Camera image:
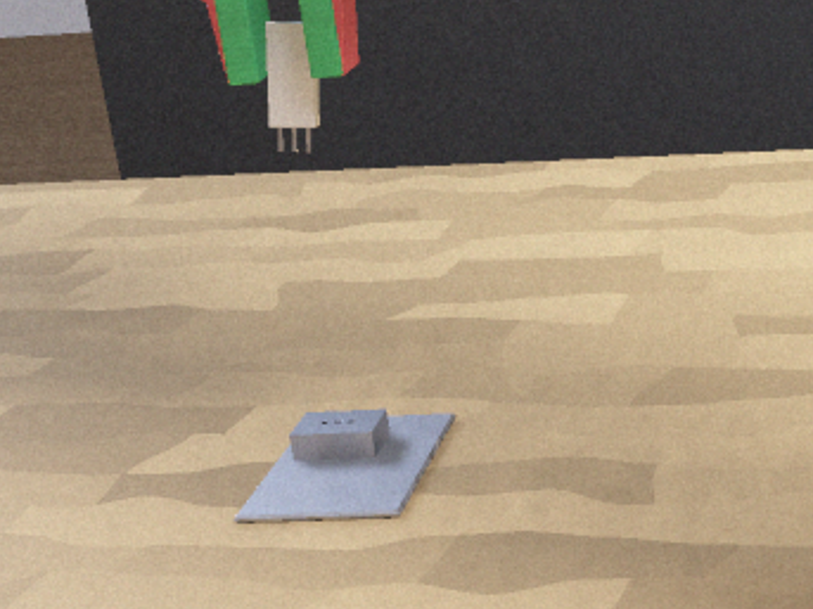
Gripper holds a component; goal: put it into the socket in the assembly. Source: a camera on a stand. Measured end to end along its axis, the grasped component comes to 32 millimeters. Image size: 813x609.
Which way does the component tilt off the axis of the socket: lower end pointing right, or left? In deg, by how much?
7° left

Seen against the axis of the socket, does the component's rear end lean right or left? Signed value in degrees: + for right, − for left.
7

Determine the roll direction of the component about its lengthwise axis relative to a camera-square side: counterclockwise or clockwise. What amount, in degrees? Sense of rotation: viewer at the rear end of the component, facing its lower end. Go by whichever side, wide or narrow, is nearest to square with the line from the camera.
Can't tell exactly from this view: somewhere between 31° clockwise and 3° counterclockwise. A closer look or another angle would help.

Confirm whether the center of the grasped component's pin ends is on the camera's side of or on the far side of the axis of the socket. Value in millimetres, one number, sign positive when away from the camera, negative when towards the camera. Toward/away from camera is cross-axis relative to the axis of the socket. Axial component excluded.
-0.4

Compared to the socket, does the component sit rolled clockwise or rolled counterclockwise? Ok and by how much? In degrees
Can't tell exactly from this view: somewhere between 6° clockwise and 28° counterclockwise. A closer look or another angle would help.

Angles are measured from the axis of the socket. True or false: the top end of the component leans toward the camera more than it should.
False
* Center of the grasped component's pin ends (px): (295, 151)
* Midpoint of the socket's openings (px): (338, 421)
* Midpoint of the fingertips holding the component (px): (294, 73)
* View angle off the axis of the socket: 69°
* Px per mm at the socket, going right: 3.9
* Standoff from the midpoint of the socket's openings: 72.8 mm
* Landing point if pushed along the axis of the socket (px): (340, 422)
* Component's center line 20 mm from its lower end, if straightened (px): (282, 72)
